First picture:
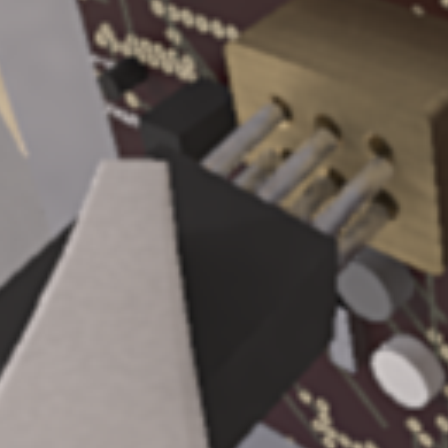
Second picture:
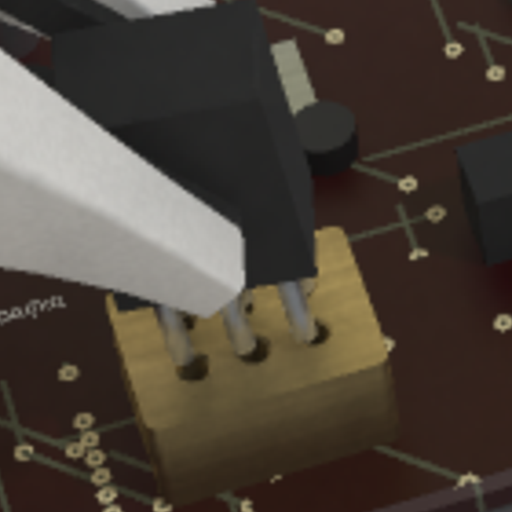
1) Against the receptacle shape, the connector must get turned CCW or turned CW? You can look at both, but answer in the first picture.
CCW
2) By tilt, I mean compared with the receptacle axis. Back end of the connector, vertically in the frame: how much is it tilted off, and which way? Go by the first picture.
6°, down
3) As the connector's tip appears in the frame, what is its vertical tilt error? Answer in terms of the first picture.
Tip tilted up
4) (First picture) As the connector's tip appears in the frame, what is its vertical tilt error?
Tip tilted up
